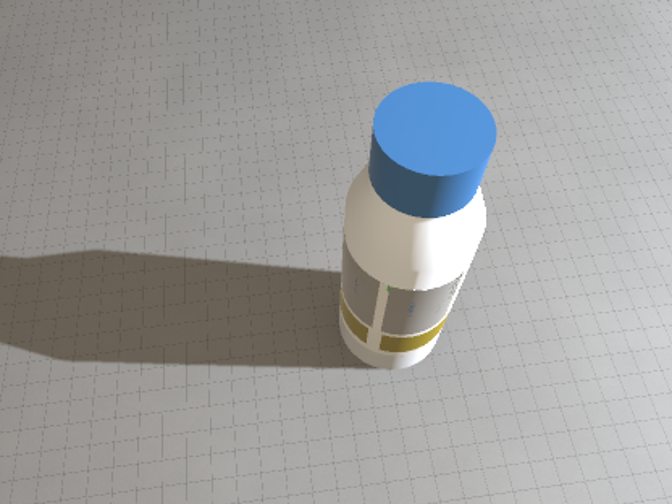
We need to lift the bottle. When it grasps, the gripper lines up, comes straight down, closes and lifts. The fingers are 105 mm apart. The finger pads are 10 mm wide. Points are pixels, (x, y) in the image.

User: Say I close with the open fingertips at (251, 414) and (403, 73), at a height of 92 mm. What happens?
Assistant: A finger catches its edge, and pushes it aside.
